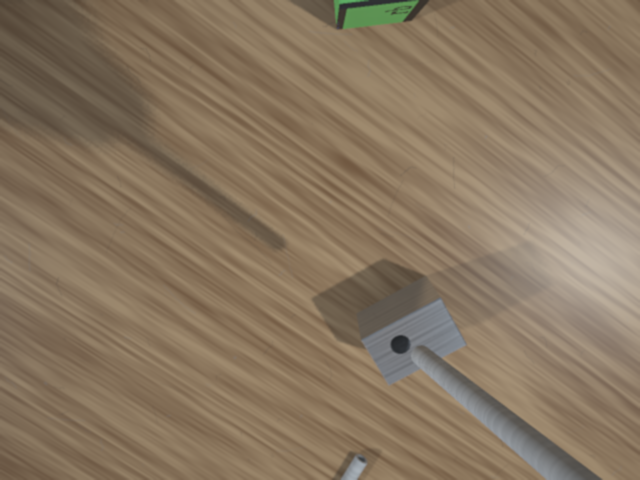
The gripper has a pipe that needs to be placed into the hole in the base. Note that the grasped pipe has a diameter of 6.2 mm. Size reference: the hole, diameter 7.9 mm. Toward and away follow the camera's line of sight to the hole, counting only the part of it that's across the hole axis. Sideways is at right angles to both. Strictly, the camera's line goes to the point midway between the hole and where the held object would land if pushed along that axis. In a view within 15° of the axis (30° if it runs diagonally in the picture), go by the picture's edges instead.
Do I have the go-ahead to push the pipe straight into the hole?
No. Swing the pipe's back end 13° to the left and 3° further from the camera, pivoting on its leading end. Shift the pipe 5 mm to the left and 13 mm further from the camera. Then slide it straight in.
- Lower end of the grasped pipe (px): (420, 355)
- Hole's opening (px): (400, 344)
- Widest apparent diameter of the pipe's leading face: 20 px
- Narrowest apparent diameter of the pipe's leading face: 18 px
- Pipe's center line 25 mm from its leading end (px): (456, 384)
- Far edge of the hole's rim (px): (403, 353)
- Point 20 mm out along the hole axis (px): (408, 368)
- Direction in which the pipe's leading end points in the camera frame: [-0.19, -0.09, 0.98]
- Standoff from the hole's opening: 40 mm
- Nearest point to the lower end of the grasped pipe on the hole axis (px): (418, 397)
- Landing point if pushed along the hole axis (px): (401, 309)
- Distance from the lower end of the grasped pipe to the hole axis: 14 mm
